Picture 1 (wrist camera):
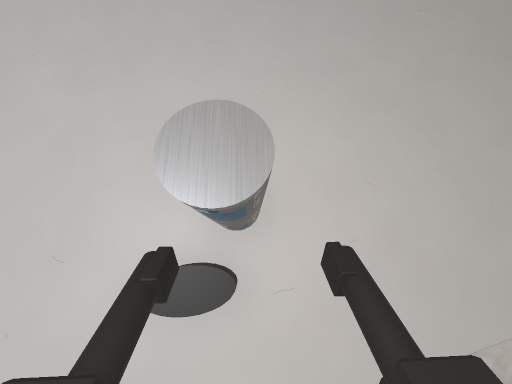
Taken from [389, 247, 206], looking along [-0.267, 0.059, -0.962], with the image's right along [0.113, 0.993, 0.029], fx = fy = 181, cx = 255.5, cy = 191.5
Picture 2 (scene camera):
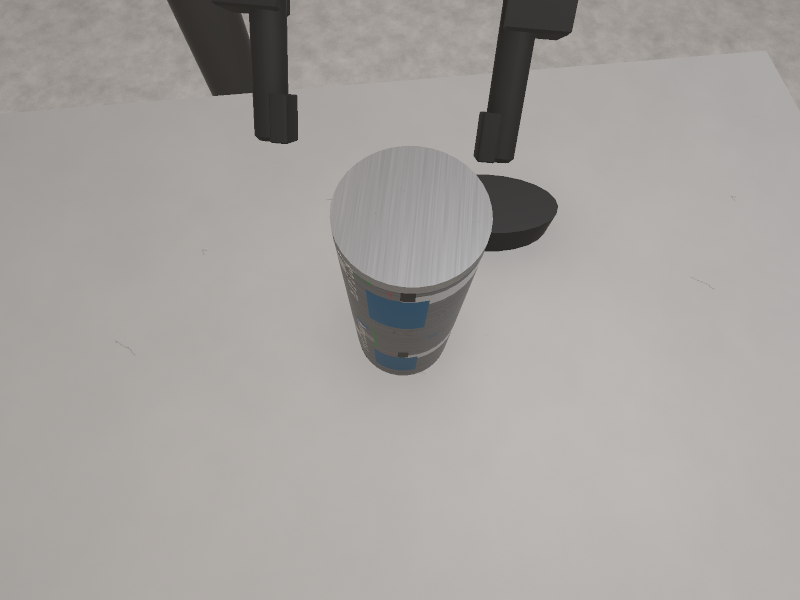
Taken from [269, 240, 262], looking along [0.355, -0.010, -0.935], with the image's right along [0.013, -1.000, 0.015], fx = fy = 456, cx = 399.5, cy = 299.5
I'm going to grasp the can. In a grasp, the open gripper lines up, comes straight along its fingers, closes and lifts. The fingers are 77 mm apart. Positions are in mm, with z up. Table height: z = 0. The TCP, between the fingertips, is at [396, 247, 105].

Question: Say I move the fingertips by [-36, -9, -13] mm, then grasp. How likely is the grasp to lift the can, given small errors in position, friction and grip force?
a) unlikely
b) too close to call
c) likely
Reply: c

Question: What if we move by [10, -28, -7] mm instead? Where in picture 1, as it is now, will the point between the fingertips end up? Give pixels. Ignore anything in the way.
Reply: [200, 280]

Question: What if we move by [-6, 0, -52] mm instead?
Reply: [249, 243]
